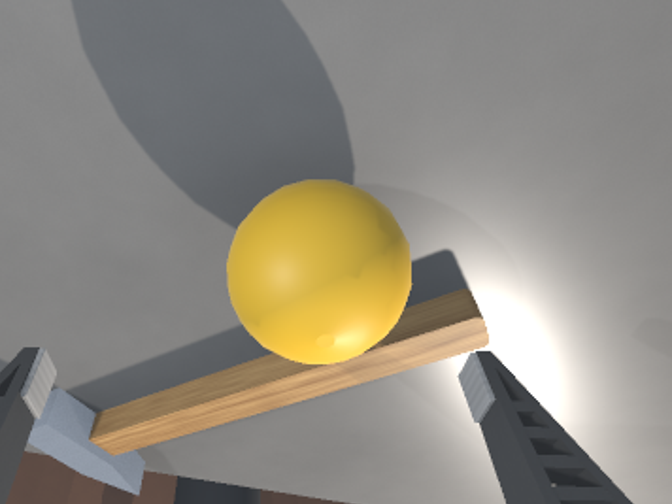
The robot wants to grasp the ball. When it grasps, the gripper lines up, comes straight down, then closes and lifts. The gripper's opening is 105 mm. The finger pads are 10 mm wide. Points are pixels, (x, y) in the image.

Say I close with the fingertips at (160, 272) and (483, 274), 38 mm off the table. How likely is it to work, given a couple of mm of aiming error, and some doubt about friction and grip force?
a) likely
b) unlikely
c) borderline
a
